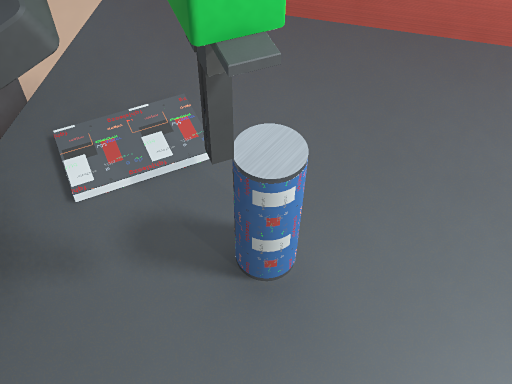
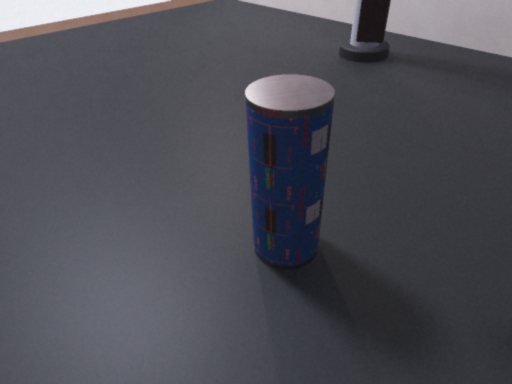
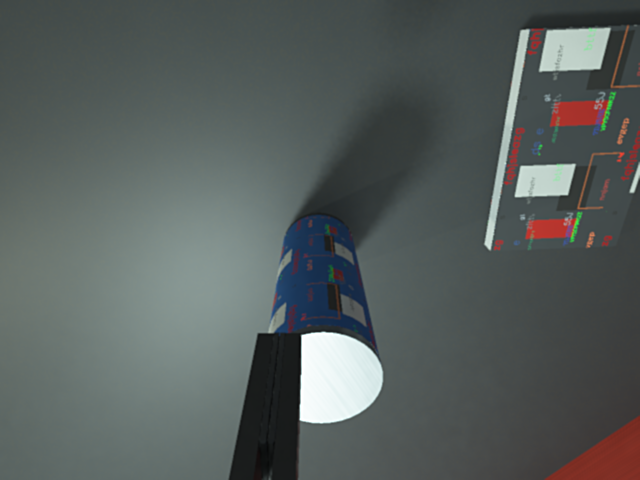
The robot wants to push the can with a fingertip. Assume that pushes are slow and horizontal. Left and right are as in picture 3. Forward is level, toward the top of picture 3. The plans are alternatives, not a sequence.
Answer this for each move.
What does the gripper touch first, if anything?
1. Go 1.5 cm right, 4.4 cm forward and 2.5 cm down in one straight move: Nothing
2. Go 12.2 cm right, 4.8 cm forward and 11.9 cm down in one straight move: Nothing
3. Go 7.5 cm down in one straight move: Nothing
